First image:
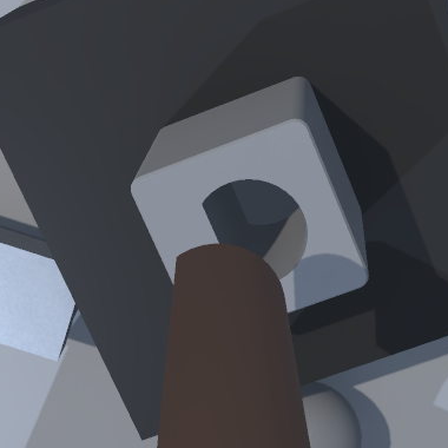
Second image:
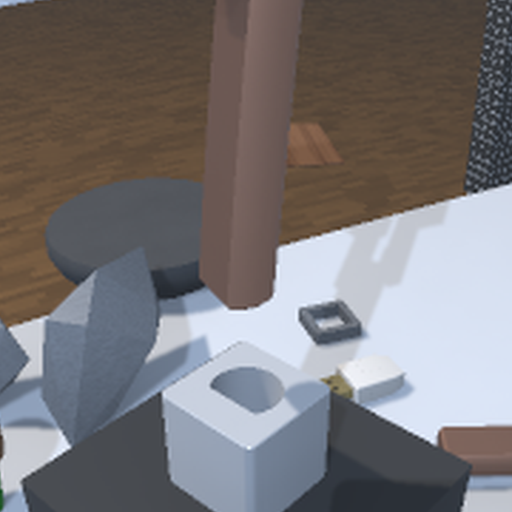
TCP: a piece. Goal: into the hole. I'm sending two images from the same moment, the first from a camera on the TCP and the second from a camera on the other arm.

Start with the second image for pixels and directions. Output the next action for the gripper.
Swing the piece's tail end 4° to the left and 5° toward the viewer, pivoting on its tip. Turn it 20° anticlockwise, as seen from its tail end. Shift the piece 3 mm to the right. Then push it straight in.
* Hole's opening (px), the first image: (250, 233)
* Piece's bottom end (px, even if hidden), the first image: (217, 304)
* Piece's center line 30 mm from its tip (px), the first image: (218, 406)
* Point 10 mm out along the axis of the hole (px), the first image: (246, 256)
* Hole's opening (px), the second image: (246, 389)
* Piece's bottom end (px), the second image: (233, 293)
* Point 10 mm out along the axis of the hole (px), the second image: (246, 359)
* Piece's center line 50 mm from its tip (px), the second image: (248, 87)
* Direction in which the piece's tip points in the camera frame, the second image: [-0.11, 0.87, 0.49]
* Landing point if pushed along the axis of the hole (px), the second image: (235, 390)
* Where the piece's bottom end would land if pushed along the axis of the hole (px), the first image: (233, 228)
